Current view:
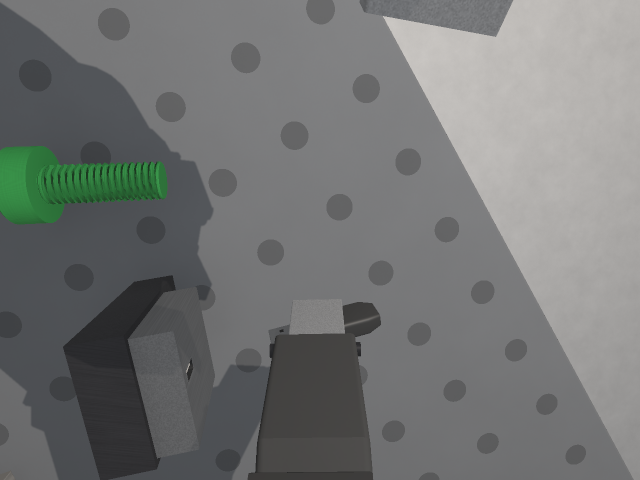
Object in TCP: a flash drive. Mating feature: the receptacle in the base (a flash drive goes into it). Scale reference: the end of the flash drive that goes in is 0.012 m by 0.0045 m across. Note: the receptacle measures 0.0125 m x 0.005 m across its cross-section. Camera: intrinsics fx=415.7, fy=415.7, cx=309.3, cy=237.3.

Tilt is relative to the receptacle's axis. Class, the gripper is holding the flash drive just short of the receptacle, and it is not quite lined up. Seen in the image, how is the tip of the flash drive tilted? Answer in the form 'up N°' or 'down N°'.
down 4°
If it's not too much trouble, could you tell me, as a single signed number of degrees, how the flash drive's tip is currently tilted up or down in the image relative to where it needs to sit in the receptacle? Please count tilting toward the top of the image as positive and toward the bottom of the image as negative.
-4°
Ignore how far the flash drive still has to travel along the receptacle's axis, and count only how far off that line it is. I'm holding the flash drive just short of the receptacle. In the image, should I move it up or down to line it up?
down
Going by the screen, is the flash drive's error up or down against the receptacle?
The error is up on the screen.
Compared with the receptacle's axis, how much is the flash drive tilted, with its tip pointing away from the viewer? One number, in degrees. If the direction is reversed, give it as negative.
-2
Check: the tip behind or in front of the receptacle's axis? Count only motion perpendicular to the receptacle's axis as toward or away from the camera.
Behind
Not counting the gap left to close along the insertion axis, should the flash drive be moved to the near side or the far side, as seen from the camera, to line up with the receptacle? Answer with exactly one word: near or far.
near
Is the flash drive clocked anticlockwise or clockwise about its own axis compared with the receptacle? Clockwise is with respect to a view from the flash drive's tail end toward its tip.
Anticlockwise
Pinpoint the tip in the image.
(270, 341)
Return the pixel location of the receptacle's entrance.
(189, 369)
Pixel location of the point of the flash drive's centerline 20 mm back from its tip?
(314, 330)
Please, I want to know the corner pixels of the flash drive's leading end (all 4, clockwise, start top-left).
(268, 329), (270, 337), (273, 354), (271, 346)
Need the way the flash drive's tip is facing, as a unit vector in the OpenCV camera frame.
[-0.96, 0.23, -0.13]
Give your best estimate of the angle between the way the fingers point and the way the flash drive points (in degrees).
103
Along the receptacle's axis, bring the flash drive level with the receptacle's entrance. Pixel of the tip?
(190, 357)
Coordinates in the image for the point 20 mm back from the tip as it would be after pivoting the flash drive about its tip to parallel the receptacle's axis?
(315, 333)
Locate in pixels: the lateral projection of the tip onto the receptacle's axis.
(272, 353)
